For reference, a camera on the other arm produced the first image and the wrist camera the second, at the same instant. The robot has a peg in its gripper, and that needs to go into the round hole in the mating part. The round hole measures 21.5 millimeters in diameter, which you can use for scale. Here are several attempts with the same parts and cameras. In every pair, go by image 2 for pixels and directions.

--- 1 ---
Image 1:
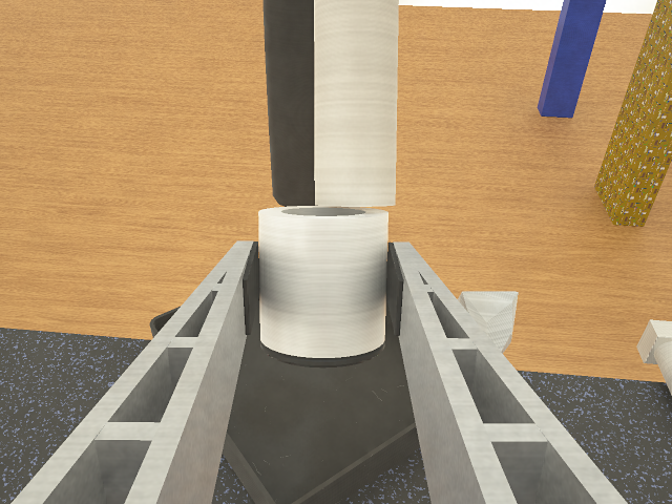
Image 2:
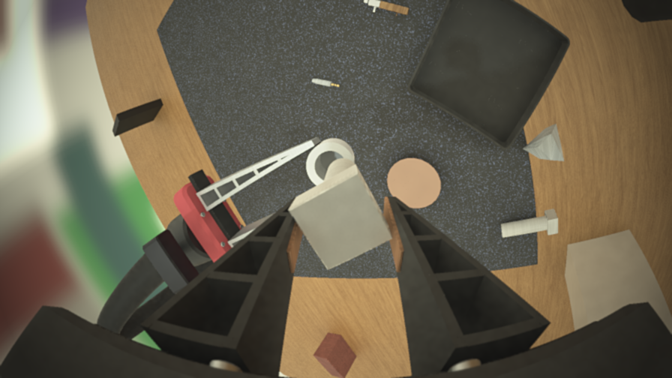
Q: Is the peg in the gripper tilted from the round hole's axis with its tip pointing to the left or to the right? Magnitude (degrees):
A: left, 2°
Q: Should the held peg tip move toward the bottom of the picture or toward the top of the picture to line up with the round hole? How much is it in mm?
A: up, 5 mm
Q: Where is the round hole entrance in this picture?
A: (330, 166)
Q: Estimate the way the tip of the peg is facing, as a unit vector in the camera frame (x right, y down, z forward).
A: [0.03, -0.25, 0.97]

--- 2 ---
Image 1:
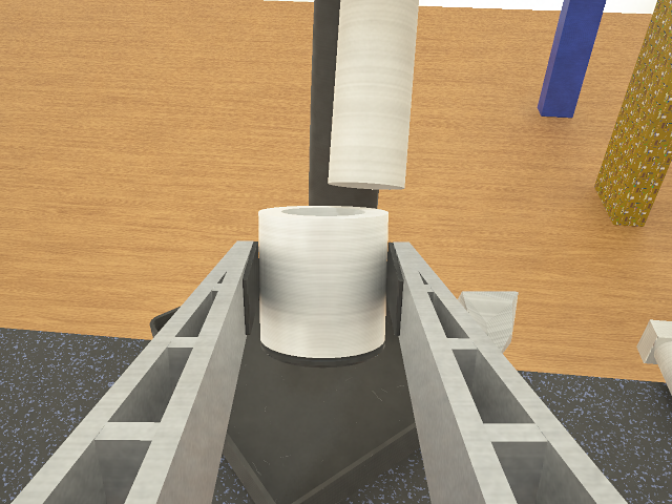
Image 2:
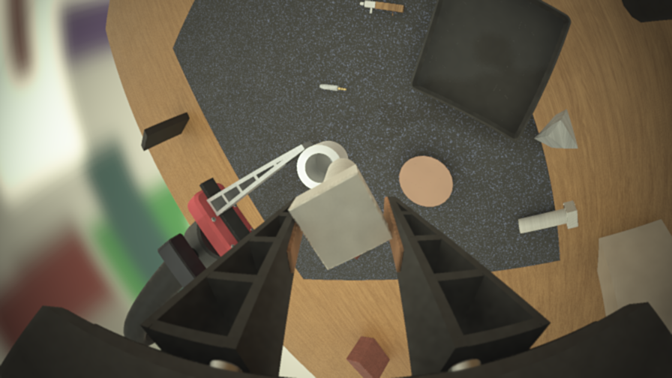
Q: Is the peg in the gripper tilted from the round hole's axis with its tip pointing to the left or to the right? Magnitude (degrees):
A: left, 8°
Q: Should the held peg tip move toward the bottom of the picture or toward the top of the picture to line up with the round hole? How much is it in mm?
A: up, 2 mm
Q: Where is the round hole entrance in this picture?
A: (319, 168)
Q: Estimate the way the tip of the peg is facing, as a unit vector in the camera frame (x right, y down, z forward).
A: [0.03, -0.25, 0.97]

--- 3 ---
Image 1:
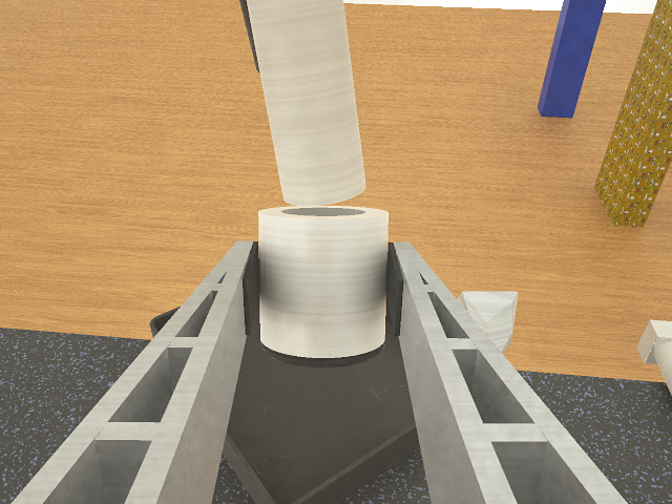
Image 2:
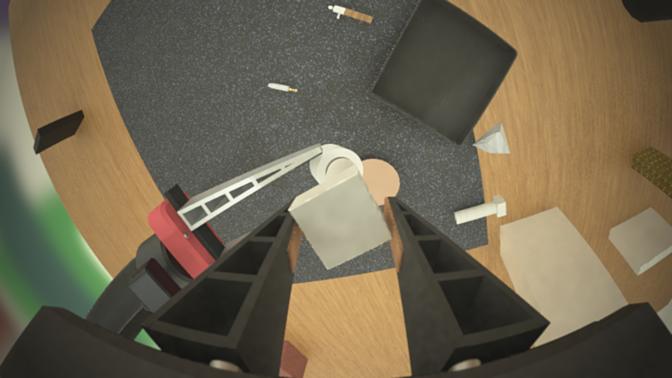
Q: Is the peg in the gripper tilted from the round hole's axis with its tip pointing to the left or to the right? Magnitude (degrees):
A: right, 16°
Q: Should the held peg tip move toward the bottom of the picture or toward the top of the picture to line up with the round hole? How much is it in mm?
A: 0 mm
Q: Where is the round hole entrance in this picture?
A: (340, 172)
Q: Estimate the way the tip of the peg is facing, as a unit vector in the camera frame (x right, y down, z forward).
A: [0.03, -0.25, 0.97]

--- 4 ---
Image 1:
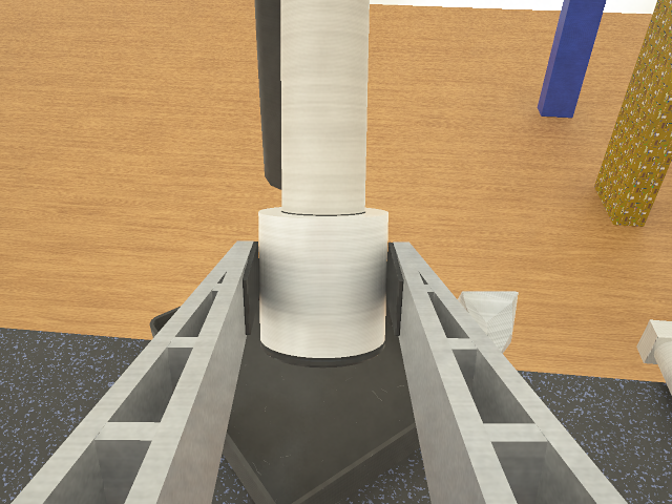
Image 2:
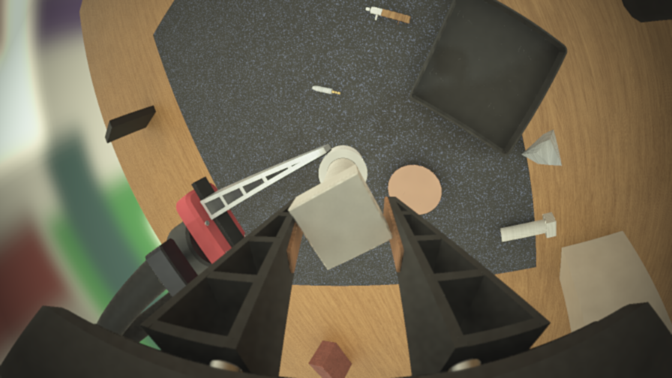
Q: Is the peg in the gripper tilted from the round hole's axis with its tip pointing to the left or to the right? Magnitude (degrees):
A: 0°
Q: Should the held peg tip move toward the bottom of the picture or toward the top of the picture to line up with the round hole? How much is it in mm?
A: 0 mm
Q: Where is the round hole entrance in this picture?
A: (342, 173)
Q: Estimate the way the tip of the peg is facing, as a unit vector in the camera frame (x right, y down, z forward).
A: [0.03, -0.25, 0.97]
